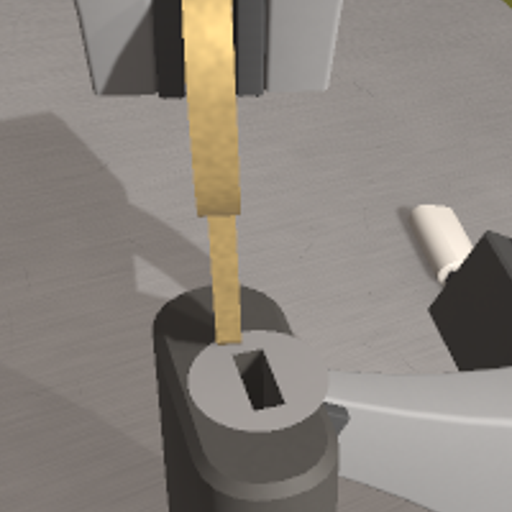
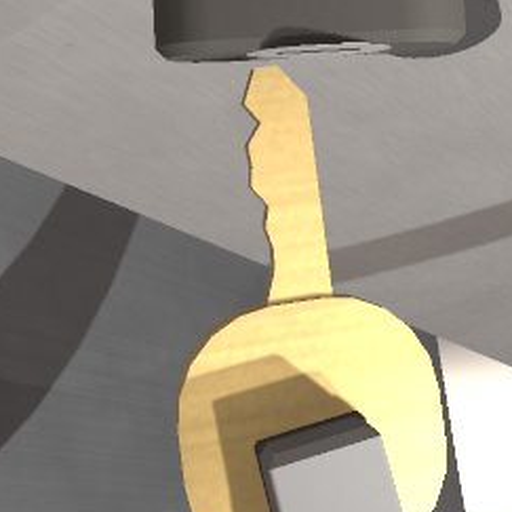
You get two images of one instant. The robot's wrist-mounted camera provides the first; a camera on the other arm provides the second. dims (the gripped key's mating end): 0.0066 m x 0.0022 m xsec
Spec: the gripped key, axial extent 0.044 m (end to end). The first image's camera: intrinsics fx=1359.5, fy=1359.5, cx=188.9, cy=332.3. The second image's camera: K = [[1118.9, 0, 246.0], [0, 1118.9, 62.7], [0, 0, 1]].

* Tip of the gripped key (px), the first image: (229, 336)
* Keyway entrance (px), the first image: (258, 379)
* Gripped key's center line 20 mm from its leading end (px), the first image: (219, 170)
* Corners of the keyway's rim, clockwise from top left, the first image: (231, 355), (262, 348), (285, 404), (253, 411)
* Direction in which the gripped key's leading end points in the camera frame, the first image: [0.06, 0.67, 0.74]
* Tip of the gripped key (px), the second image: (263, 67)
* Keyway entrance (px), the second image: (318, 50)
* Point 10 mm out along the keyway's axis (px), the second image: (324, 166)
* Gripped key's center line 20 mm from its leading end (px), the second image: (292, 293)
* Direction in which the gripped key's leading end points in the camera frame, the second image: [-0.13, -0.99, 0.05]
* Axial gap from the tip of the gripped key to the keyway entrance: 1.1 mm
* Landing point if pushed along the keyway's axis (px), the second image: (262, 55)
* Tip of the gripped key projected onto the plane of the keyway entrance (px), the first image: (229, 345)
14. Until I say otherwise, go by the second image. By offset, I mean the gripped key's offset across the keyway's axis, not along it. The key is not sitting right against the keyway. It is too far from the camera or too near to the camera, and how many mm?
Too far from the camera, by 1.5 mm.
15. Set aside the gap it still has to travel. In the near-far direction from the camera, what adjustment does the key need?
Move it nearer the camera.
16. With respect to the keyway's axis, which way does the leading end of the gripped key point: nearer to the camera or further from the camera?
Nearer
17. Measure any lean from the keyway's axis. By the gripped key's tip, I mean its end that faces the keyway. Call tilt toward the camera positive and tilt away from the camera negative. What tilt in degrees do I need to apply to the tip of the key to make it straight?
-2°
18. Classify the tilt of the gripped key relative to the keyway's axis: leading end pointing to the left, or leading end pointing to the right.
Left
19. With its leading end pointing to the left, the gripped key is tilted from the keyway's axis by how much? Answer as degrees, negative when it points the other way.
5
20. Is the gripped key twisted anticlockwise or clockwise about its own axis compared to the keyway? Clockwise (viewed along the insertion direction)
Clockwise
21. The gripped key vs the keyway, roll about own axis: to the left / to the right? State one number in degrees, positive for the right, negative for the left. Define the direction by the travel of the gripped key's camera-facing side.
14
